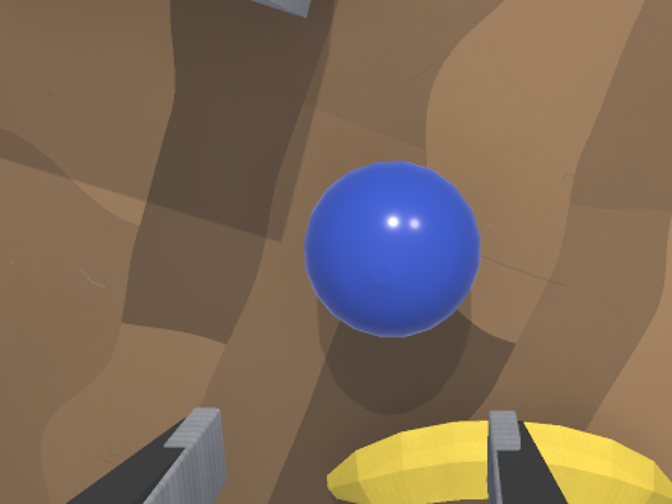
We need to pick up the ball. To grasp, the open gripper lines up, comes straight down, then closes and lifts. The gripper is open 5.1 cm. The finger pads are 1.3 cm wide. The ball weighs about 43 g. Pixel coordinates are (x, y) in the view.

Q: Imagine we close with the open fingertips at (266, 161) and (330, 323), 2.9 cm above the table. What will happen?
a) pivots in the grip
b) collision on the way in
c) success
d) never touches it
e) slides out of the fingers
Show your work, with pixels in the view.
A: Way in: a finger hits the ball at (351, 325).
Answer: b
